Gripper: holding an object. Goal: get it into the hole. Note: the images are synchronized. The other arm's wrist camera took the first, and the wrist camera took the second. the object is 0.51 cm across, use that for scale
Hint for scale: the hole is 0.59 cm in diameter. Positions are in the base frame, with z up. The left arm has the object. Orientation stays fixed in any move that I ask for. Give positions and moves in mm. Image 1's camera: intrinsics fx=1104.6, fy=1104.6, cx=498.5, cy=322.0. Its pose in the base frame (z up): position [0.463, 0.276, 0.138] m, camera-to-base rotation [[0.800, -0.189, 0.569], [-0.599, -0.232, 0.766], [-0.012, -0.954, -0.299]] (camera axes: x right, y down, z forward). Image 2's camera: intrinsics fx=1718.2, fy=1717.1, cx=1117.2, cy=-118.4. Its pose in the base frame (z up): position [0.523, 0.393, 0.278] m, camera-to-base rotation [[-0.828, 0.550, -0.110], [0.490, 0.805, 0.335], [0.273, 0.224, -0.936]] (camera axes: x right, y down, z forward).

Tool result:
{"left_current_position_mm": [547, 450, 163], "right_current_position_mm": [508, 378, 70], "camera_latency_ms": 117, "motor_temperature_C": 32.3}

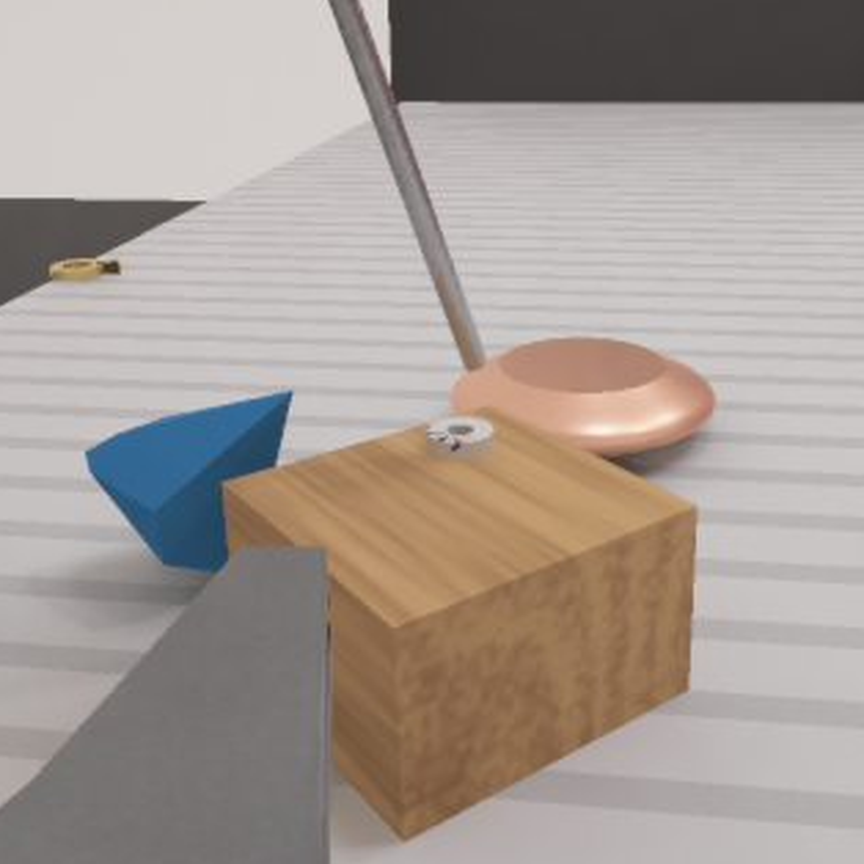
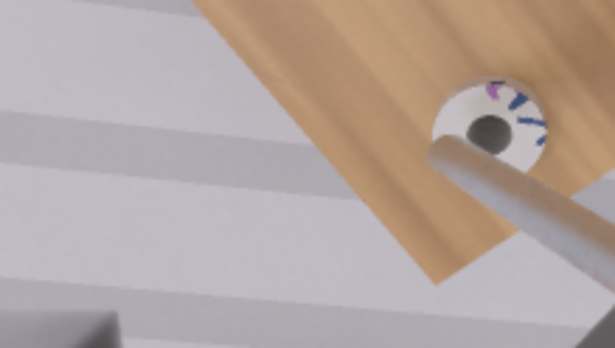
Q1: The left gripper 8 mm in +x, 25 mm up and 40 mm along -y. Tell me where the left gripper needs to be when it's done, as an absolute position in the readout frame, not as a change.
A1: [555, 410, 188]
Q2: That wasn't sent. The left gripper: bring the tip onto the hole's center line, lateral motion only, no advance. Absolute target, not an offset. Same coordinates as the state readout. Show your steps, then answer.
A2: Now at [547, 450, 163]
Move by [-1, 5, 0]
x: 547 - 1 = 546
y: 450 + 5 = 455
z: 163 + 0 = 163
Final answer: [546, 455, 163]
